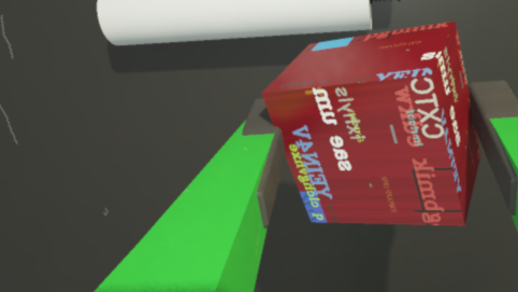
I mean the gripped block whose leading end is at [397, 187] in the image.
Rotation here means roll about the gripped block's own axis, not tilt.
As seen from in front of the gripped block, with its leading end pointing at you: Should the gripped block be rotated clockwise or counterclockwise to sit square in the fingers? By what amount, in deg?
19° clockwise
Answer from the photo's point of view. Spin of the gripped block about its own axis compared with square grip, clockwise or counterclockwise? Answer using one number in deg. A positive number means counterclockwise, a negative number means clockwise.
-19
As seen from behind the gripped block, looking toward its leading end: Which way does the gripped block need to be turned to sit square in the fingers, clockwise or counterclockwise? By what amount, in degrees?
19° counterclockwise
